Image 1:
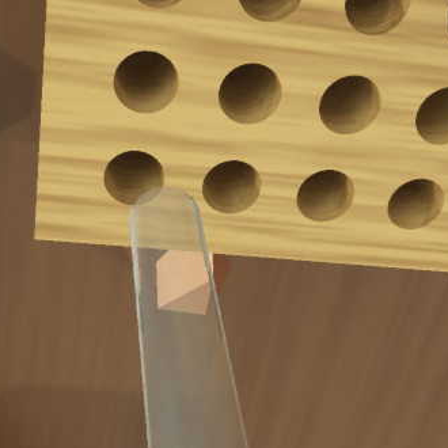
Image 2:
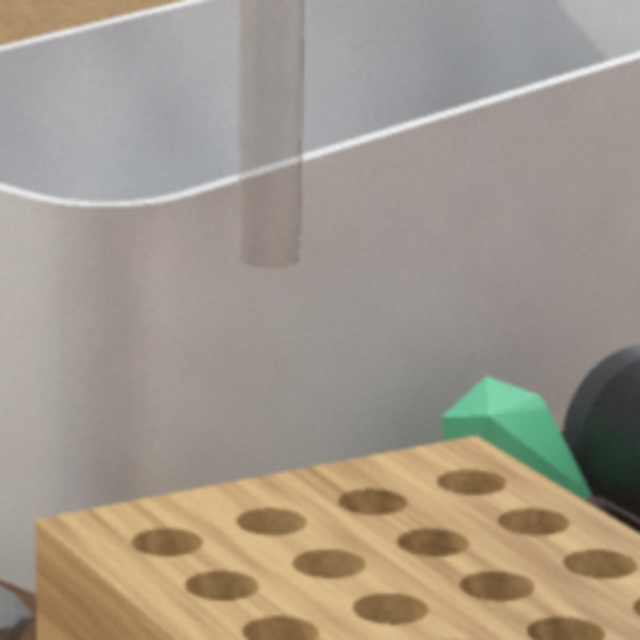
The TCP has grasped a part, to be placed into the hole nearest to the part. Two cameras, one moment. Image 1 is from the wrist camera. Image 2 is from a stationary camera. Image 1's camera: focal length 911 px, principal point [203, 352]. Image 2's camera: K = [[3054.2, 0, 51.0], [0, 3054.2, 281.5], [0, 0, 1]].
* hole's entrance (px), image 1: [146, 82]
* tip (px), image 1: [164, 215]
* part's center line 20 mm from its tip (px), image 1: [177, 303]
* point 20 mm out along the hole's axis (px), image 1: [153, 135]
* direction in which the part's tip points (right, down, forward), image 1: [-0.11, -0.62, 0.77]
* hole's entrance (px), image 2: [271, 521]
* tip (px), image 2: [269, 259]
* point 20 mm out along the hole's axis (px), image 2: [272, 399]
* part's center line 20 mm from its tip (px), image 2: [270, 130]
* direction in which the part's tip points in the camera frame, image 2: [0.01, 0.95, 0.32]
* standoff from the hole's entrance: 42.4 mm
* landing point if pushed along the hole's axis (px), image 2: [267, 522]
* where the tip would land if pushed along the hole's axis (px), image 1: [146, 87]
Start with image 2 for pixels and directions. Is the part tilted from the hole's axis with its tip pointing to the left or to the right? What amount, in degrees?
0 degrees
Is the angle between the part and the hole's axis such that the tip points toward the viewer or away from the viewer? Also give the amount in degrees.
0 degrees
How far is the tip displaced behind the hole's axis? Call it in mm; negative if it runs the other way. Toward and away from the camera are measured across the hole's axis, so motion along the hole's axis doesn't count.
-0.5
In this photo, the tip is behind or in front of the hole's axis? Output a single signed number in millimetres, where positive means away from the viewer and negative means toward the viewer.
-0.5
